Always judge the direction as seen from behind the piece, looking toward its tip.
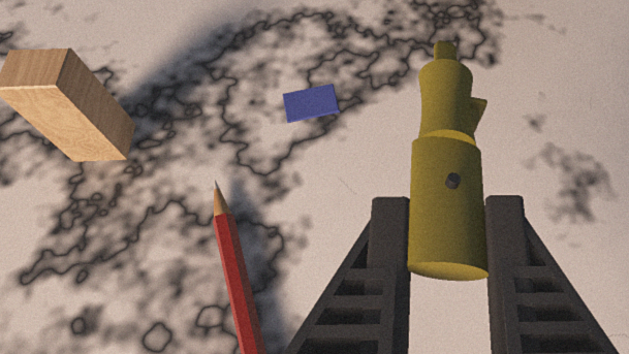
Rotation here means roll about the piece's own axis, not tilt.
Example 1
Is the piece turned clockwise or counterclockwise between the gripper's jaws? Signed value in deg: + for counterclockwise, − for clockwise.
-15
